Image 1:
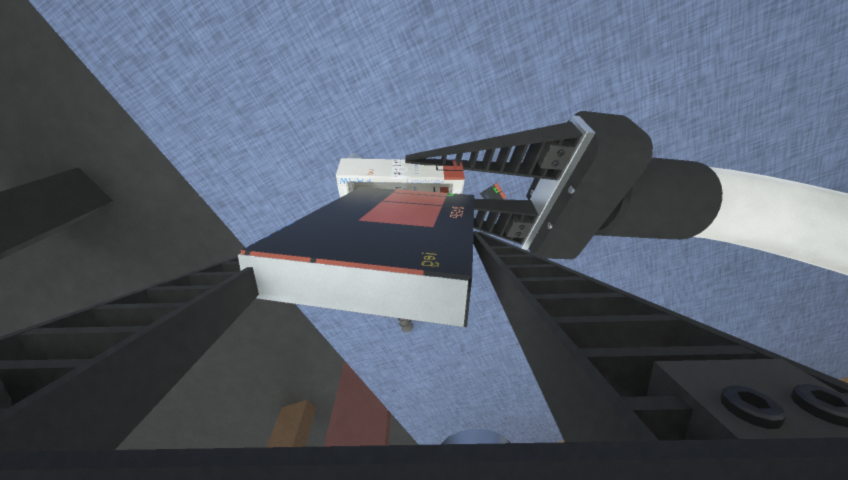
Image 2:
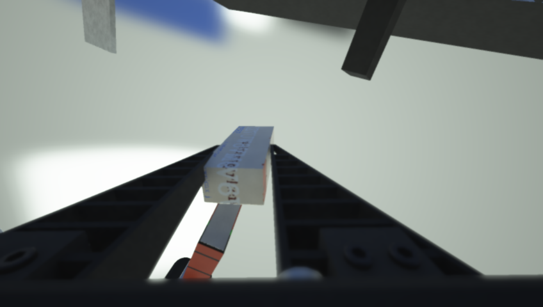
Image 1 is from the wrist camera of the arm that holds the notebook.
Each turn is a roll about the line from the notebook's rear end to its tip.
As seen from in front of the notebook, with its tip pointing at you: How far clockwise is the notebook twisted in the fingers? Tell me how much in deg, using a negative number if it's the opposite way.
-4
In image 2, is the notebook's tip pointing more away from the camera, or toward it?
Toward
